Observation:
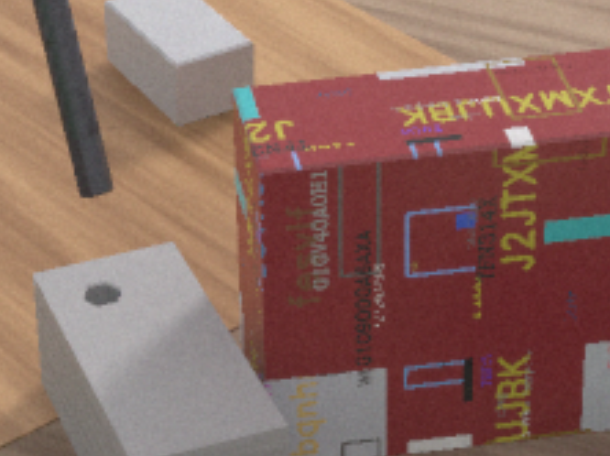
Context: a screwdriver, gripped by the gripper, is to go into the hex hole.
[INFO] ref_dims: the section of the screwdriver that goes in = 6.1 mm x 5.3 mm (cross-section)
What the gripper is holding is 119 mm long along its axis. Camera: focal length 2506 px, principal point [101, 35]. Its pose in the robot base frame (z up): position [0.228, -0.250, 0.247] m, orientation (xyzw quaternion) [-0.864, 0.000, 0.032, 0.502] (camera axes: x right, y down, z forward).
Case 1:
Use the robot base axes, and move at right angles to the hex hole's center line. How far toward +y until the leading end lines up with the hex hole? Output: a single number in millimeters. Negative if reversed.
-1.8
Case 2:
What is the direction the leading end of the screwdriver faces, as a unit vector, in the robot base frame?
[0.20, -0.44, -0.87]
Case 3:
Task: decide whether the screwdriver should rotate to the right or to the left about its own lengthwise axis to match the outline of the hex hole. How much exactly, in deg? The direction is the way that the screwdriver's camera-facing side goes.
Can't tell exactly from this view: somewhere between 7° left and 25° right. A closer look or another angle would help.
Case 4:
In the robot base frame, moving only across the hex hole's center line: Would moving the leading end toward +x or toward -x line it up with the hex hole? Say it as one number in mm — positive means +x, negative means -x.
-0.3
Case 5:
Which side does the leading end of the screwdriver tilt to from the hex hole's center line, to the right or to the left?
right
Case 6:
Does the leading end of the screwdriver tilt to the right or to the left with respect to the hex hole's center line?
right
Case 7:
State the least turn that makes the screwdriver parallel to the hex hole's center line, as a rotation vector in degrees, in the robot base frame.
[26, 12, 0]
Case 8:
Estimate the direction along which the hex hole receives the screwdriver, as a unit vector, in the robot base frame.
[0.00, 0.00, -1.00]
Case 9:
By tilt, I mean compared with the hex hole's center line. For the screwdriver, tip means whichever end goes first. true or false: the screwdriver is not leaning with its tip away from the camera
true
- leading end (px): [97, 194]
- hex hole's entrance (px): [101, 293]
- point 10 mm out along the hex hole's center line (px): [98, 245]
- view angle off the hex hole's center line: 55°
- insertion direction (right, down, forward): [0.06, 0.87, 0.49]
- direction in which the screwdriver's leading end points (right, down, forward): [0.24, 0.97, 0.04]
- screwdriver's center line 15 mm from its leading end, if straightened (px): [92, 119]
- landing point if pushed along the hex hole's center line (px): [103, 287]
